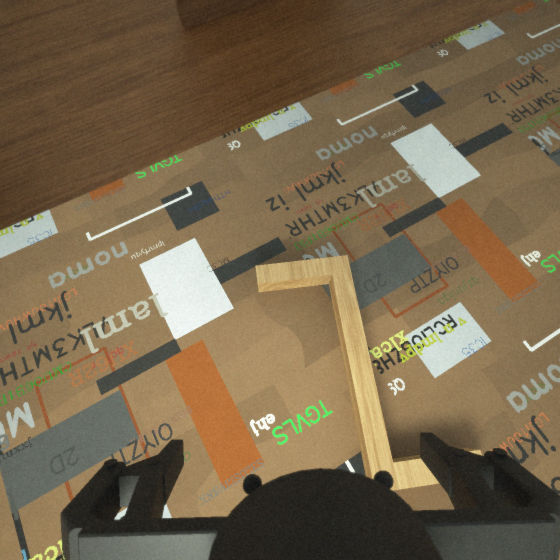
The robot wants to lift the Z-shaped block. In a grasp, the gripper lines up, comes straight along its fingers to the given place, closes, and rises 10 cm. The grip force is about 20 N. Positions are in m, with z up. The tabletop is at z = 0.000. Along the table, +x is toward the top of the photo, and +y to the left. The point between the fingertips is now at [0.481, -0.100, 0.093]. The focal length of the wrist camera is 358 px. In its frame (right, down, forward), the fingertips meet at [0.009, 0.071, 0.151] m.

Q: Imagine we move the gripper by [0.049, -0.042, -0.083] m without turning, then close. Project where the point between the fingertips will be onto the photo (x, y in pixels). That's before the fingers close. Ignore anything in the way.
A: [354, 362]

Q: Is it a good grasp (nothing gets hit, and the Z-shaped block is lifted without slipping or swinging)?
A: Yes.
